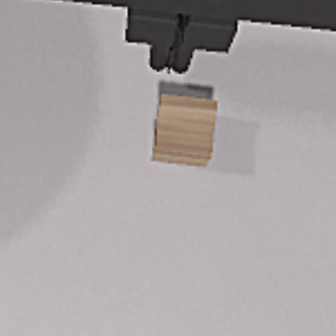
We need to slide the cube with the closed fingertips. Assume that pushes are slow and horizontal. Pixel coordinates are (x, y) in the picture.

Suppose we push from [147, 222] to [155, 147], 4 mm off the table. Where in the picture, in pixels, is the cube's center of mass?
[183, 131]

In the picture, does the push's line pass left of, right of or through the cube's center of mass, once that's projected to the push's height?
Left of it

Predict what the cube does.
It slides, and turns clockwise by about 35° (seen from above).
